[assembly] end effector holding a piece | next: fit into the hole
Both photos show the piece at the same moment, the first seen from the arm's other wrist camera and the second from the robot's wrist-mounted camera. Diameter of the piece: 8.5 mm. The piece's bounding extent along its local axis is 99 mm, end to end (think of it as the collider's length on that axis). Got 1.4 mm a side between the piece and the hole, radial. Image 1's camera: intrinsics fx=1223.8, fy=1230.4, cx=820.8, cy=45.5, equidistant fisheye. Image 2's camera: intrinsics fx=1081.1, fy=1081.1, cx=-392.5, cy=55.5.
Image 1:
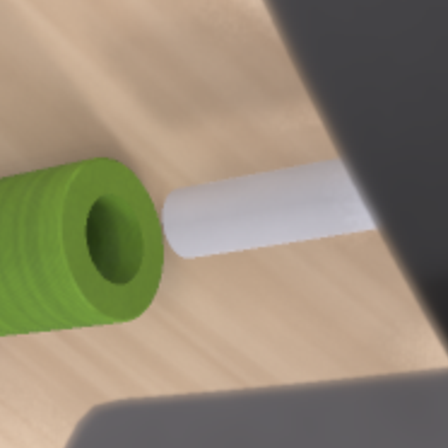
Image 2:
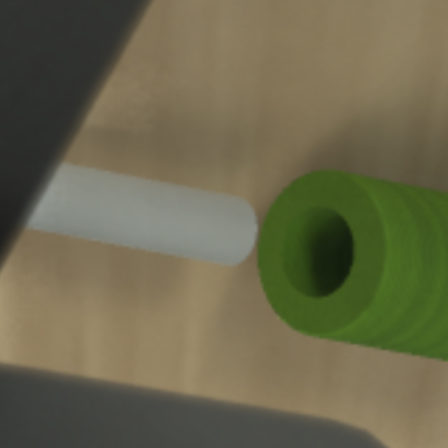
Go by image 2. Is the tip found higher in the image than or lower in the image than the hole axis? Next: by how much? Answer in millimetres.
higher, 0.5 mm

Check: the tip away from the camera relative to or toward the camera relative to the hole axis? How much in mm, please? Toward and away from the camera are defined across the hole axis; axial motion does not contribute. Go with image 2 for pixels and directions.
away, 0.8 mm

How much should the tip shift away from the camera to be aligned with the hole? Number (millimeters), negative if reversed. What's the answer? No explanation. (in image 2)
-0.8
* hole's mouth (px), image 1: (115, 239)
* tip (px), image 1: (184, 223)
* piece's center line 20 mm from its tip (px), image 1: (318, 200)
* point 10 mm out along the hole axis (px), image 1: (174, 229)
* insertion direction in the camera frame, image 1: [-0.98, 0.19, 0.11]
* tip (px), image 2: (231, 230)
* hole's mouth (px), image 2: (316, 251)
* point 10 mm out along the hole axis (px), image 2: (242, 237)
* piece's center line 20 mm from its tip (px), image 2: (80, 201)
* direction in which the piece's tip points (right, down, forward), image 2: [0.97, 0.19, 0.12]
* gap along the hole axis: 11.0 mm
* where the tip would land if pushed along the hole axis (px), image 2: (312, 246)
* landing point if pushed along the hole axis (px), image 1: (118, 234)
